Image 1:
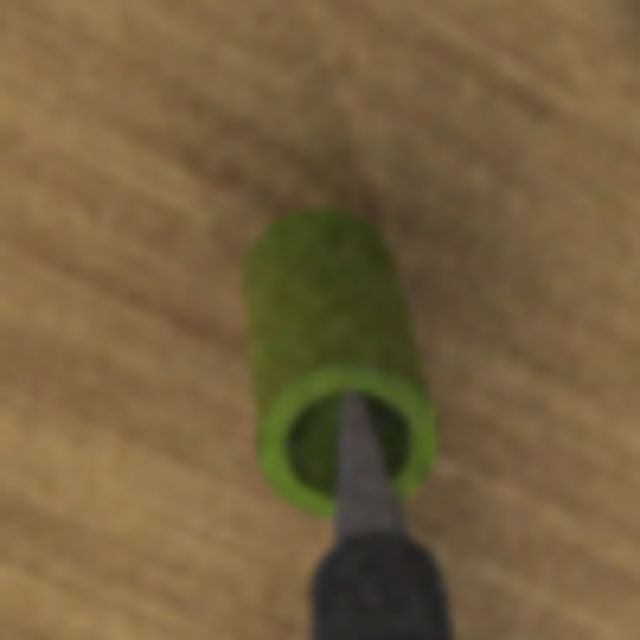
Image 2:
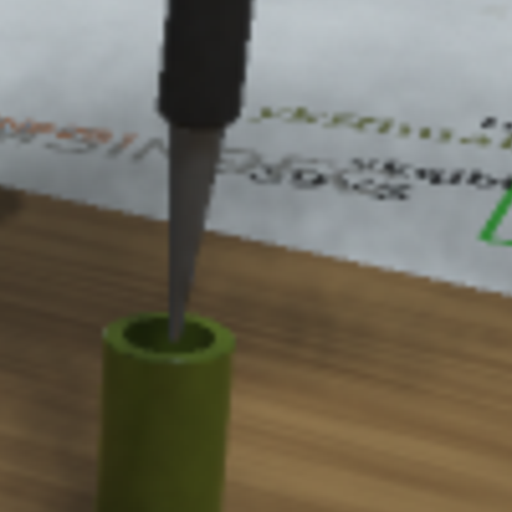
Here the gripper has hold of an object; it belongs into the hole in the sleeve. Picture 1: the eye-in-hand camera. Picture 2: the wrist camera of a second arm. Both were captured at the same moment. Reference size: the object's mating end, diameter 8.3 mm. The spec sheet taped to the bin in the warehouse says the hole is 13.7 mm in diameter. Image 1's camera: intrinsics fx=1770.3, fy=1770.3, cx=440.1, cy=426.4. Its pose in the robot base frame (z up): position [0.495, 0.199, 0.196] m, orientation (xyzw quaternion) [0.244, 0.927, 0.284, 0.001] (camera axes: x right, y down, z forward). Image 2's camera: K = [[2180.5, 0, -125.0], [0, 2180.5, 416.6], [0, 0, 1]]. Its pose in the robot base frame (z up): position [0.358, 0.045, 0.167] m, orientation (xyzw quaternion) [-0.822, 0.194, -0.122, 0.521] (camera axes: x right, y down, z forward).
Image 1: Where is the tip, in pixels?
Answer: [352, 397]
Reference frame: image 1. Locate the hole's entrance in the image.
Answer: [349, 446]
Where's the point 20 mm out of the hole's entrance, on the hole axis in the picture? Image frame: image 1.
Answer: [368, 557]
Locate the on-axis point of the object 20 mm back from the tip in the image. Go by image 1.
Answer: [365, 498]
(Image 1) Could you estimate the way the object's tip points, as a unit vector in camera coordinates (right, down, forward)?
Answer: [-0.10, -0.48, 0.87]
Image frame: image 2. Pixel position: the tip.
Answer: [174, 337]
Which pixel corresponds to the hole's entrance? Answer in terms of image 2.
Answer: [169, 335]
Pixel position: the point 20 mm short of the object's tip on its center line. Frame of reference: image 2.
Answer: [187, 211]
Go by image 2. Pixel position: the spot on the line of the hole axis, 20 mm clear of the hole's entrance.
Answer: [176, 209]
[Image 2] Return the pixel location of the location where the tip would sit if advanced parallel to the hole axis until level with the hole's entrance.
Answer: [173, 356]
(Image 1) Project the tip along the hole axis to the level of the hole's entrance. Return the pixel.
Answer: [349, 382]
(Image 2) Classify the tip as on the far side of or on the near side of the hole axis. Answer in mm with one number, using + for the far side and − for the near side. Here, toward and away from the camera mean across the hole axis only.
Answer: -8
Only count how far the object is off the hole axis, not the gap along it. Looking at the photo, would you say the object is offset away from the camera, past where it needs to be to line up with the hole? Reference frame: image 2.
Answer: No
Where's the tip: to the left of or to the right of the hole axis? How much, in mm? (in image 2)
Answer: 1 mm right
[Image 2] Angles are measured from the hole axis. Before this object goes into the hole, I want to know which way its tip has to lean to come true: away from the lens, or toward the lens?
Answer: Toward the lens
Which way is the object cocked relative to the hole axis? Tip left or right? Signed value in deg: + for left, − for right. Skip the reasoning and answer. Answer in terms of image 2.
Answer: +2
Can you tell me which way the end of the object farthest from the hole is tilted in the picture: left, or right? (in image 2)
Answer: Right
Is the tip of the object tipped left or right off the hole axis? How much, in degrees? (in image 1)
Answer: 2° right
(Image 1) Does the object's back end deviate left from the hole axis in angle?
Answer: Yes
